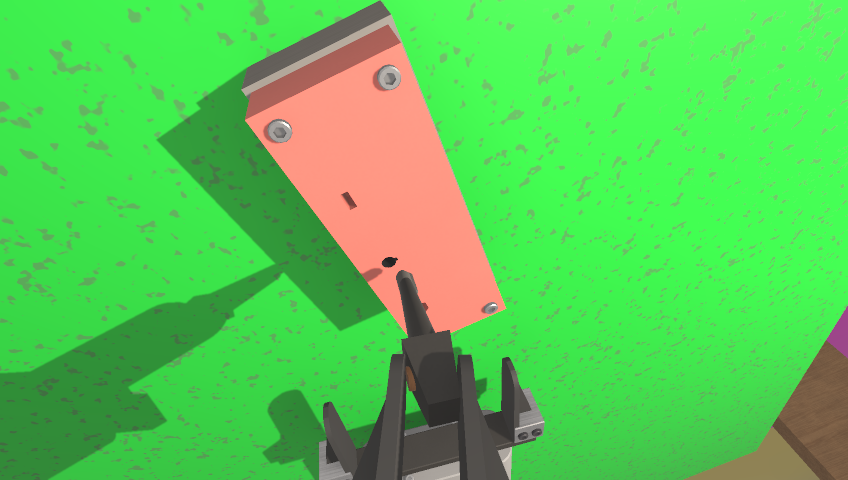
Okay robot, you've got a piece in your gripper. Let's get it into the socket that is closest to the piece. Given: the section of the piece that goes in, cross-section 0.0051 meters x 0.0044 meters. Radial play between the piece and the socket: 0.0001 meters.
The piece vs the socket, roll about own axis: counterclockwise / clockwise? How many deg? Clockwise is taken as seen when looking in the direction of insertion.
clockwise, 21 deg

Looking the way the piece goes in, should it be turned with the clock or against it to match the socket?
Against it

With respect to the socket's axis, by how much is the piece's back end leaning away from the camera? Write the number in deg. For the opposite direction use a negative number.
-9

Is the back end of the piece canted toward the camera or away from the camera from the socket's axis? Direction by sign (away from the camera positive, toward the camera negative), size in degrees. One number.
-9

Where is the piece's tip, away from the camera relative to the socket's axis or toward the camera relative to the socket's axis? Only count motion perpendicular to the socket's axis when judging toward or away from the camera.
toward

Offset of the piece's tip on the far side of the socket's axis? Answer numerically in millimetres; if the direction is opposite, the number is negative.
-1

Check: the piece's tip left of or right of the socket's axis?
right

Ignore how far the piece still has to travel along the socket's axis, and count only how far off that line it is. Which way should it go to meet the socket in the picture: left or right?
Left

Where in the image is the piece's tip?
(401, 273)

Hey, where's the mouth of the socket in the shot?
(388, 262)

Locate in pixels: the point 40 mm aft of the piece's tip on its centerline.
(433, 375)

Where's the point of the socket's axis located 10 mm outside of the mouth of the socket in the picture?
(394, 284)

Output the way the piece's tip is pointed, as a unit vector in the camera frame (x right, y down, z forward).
[-0.22, -0.51, 0.83]

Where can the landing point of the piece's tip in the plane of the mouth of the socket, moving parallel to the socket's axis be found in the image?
(397, 257)

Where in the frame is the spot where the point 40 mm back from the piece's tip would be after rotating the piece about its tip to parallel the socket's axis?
(434, 391)

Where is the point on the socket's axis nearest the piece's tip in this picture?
(393, 278)
